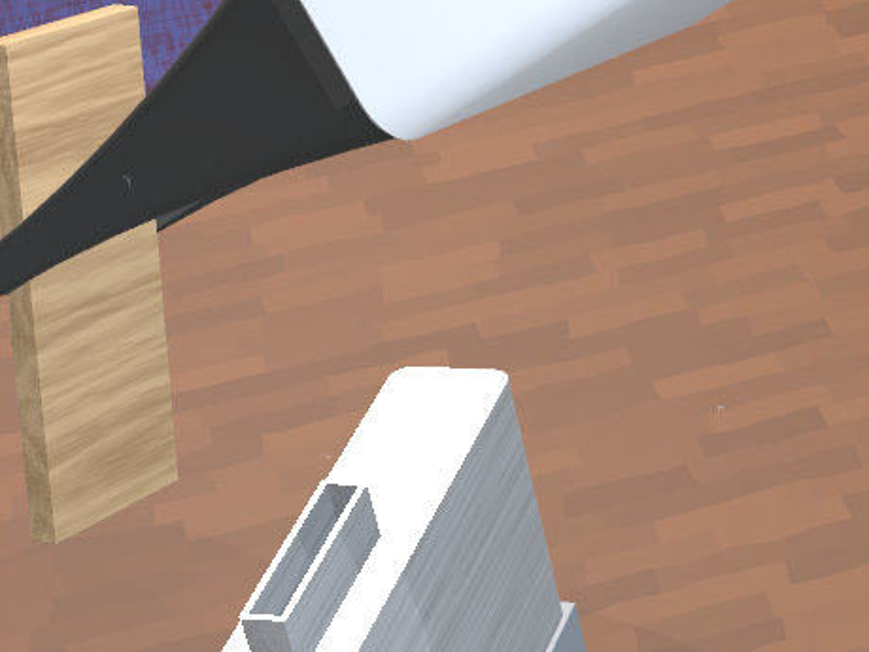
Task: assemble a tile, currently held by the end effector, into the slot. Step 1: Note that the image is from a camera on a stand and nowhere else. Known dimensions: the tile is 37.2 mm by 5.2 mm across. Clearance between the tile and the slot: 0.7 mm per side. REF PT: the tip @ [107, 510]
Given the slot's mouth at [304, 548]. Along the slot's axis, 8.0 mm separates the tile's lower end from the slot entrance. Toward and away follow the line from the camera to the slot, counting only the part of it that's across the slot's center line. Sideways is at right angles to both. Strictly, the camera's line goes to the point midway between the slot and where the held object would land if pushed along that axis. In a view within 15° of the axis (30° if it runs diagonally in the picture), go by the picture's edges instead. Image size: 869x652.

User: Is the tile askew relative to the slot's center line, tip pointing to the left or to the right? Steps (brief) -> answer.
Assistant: Tip at [107, 510]
50 mm back along its center line: [82, 246]
If it were straight, that would be at [31, 282]
The difference has a component of 58.3 px to the right
At about 5.86 px/mm, that's 58.3 / 5.86 = 9.9 mm
Its rear end leans asin(9.9 / 50) = 11° that way, so its tip points to the left
Final answer: Left

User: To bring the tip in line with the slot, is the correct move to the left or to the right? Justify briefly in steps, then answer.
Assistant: Tip at [107, 510], slot at [304, 548]
Gap along the axis ≈ 8.0 mm
Pushed straight in, it lands at [118, 544]
Its miss has a component of 176.6 px to the left
Scale that way ≈ 5.59 px/mm
Offset = 176.6 / 5.59 = 31.6 mm
Final answer: Right

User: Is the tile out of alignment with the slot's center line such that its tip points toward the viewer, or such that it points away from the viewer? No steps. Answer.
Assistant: Toward

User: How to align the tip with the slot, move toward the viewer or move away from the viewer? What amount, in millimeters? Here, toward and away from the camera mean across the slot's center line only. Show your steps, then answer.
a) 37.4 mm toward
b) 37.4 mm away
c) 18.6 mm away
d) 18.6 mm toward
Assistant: Tip at [107, 510], slot at [304, 548]
Gap along the axis ≈ 8.0 mm
Pushed straight in, it lands at [118, 544]
Its miss has a component of 57.7 px away from the viewer
Scale that way ≈ 3.1 px/mm
Offset = 57.7 / 3.1 = 18.6 mm
Final answer: d

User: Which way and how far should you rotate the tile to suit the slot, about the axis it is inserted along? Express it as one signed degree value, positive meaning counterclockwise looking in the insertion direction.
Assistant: +8°

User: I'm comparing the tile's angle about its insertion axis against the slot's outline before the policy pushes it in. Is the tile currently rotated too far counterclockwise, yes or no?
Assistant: No.

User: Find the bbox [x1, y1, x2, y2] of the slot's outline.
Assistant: [247, 483, 359, 616]

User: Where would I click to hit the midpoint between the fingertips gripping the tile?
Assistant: [63, 250]

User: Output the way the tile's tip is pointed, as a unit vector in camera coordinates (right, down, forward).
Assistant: [0.00, 0.95, 0.32]

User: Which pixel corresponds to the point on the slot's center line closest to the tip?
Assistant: [294, 513]

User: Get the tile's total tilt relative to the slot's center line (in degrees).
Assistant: 18
